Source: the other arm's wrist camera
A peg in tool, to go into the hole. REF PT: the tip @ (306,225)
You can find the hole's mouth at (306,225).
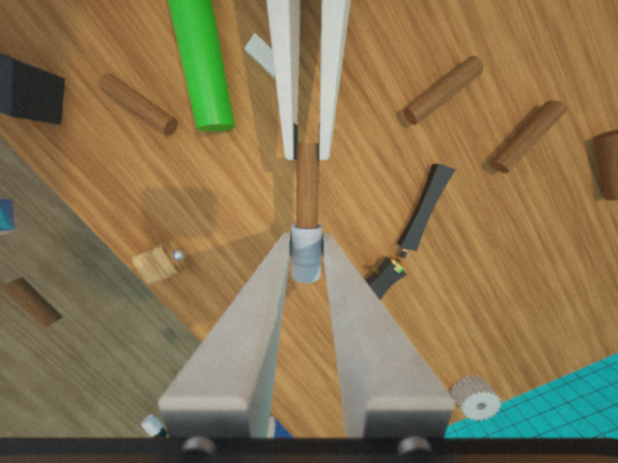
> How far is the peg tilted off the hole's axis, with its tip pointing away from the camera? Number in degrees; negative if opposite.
0.0

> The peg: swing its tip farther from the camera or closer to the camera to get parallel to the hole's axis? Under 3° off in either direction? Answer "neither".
neither

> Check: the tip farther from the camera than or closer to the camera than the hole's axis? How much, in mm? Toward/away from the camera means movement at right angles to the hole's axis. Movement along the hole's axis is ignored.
Unclear from this view: probably between 8.0 mm closer and 3.0 mm farther. I'd look again from closer, or from another side.
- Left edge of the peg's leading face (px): (296,225)
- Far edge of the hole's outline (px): (306,223)
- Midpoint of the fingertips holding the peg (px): (307,159)
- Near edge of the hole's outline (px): (306,228)
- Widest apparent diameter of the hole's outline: 23 px
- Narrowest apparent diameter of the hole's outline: 6 px
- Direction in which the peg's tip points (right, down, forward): [-0.02, 0.97, 0.26]
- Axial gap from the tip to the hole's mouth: 0.2 mm
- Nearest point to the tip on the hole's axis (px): (306,225)
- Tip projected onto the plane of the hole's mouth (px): (306,225)
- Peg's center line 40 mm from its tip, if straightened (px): (307,160)
